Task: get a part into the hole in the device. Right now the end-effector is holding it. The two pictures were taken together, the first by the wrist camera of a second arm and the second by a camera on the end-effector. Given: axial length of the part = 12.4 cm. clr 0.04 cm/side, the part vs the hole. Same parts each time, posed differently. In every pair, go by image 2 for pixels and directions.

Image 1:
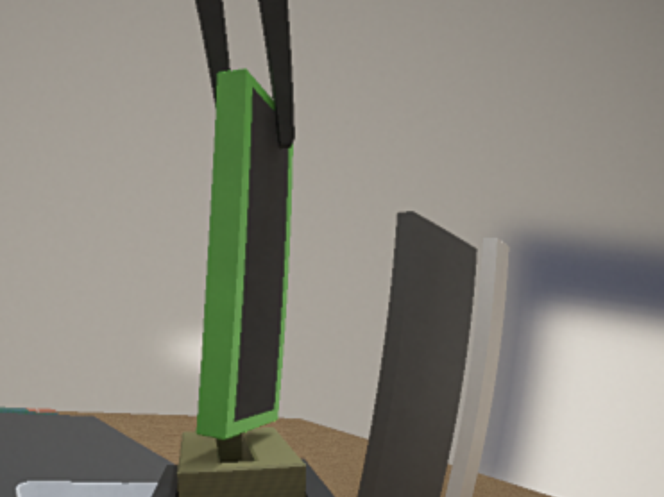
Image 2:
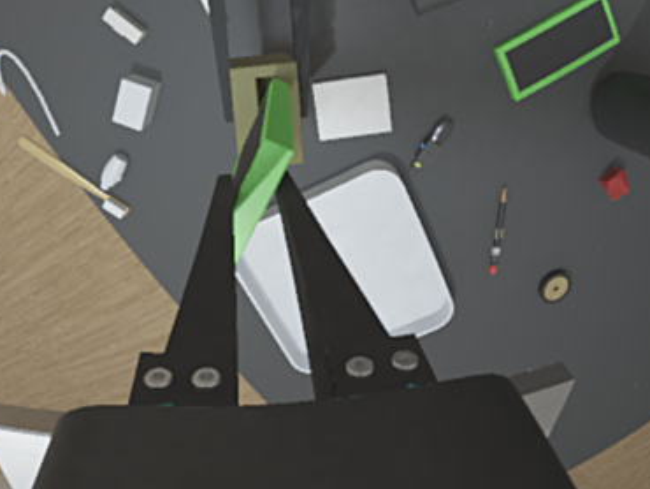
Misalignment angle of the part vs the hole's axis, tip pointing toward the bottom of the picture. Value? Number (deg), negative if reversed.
-1

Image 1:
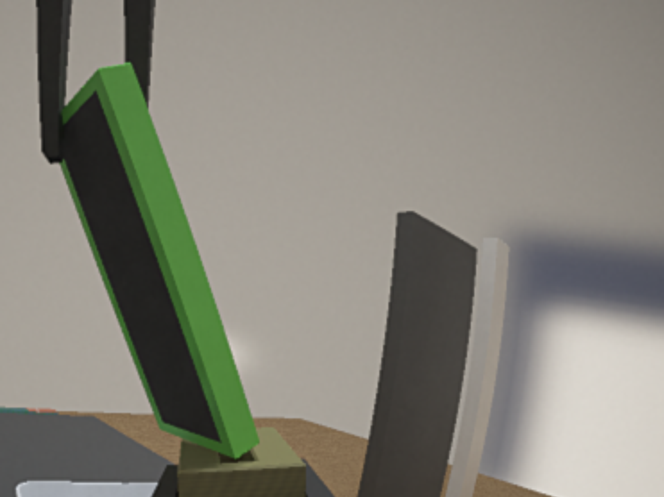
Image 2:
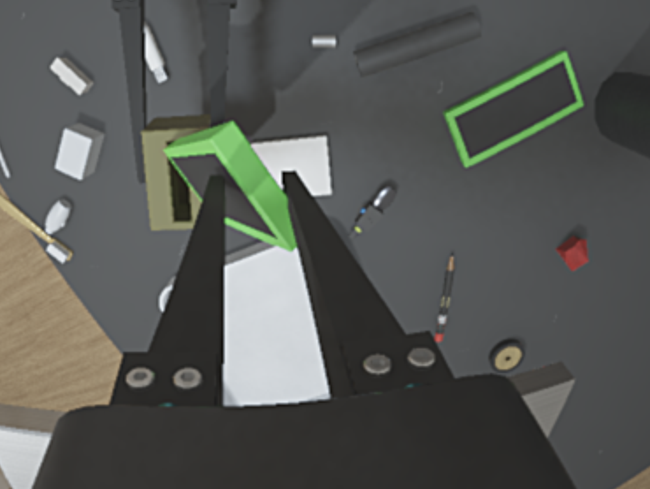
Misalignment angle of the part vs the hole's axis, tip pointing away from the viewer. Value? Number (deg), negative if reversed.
18

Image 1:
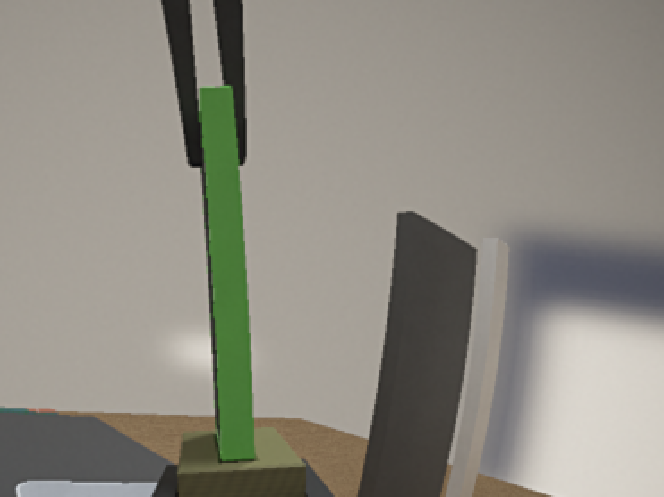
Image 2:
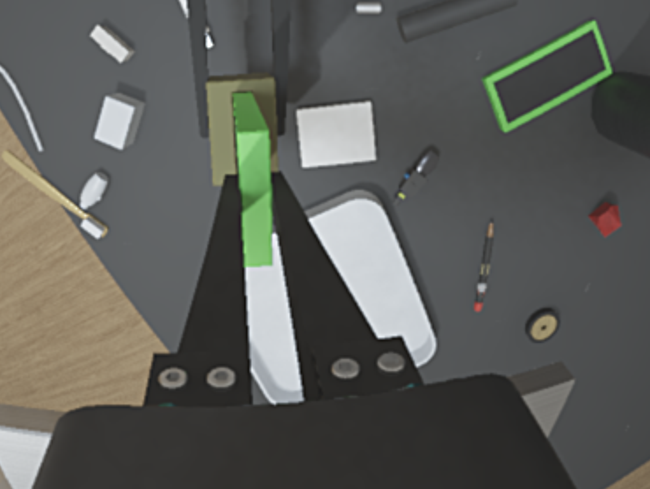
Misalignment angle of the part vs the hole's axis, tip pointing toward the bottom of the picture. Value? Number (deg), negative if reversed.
0

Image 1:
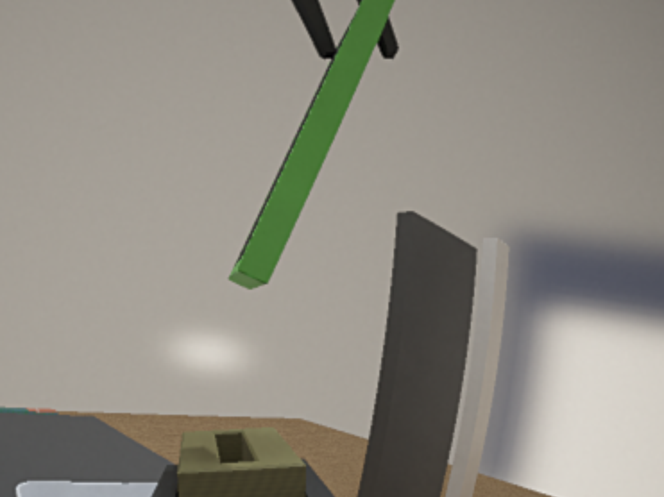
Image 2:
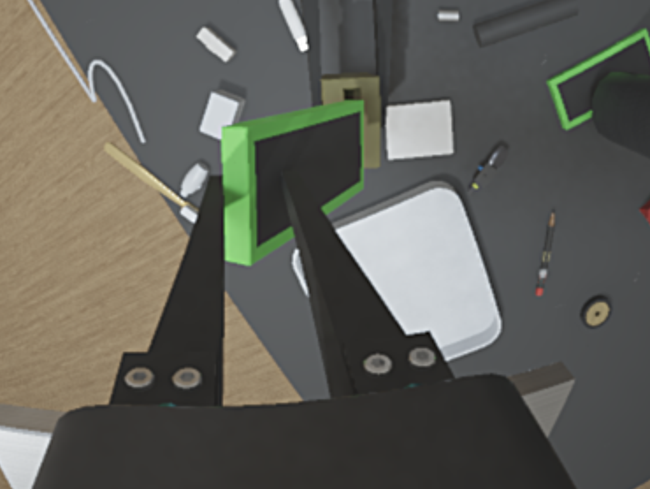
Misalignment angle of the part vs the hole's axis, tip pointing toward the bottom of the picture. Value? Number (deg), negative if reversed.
1

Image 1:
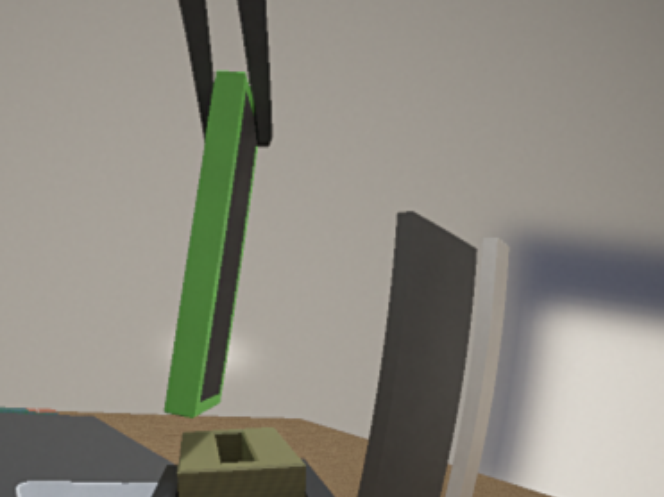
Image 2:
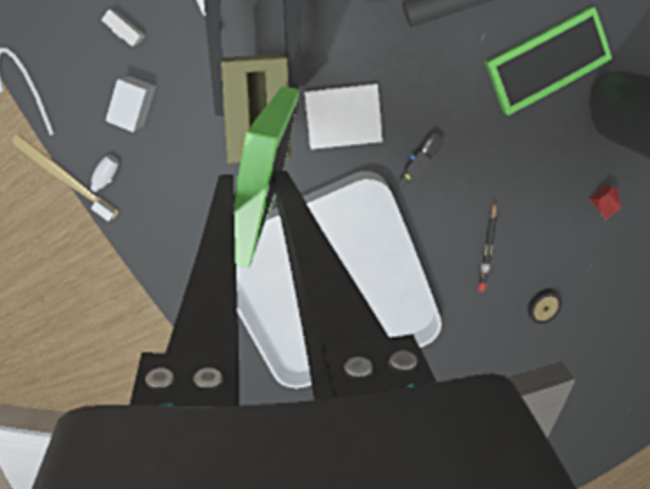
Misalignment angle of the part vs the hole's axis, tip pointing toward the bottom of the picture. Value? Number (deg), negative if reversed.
-1

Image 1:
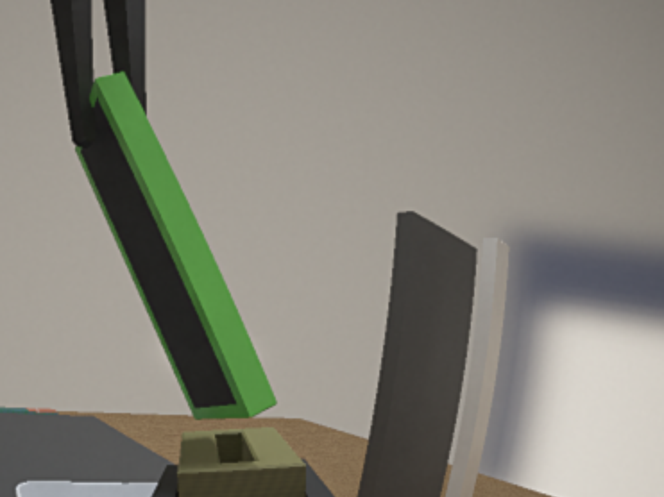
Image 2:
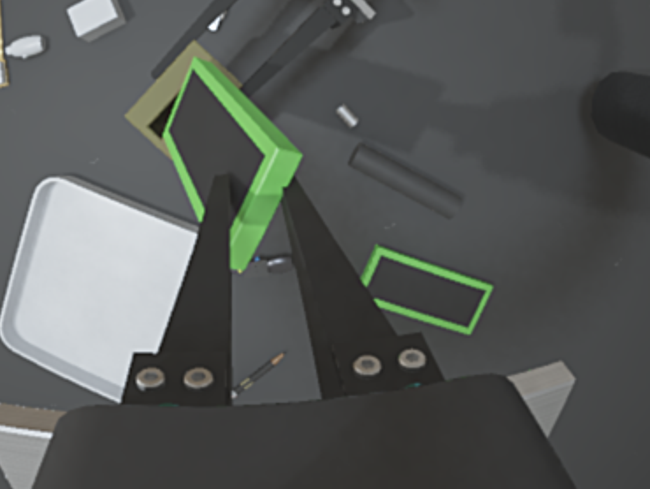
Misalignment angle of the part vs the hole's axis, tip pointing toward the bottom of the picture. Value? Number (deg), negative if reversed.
-15
